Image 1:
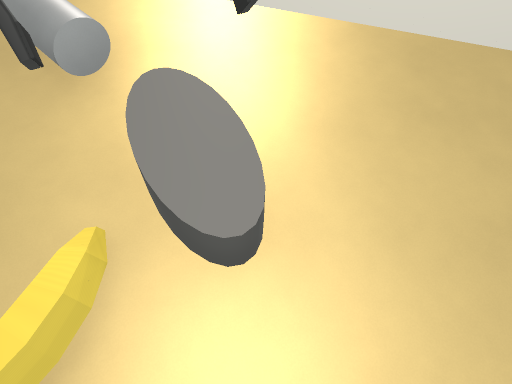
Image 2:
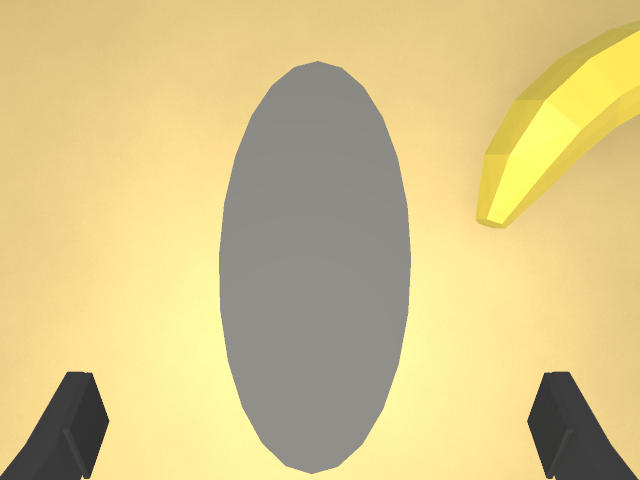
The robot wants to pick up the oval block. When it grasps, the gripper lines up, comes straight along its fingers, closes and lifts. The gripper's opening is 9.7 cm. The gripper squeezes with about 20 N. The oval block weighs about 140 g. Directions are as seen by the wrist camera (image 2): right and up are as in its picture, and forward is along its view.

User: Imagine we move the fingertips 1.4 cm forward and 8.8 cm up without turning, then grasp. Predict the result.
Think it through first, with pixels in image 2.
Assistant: Open fingertips: (121, 26) and (511, 27)
Their height above the table: 6.4 cm
Way in: clear.
Between the pads: nothing. They close 4.1 cm to the side of it.
Answer: The fingers miss it, and close on air.

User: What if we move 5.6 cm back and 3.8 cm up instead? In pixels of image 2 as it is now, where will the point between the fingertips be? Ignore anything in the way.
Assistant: (317, 218)
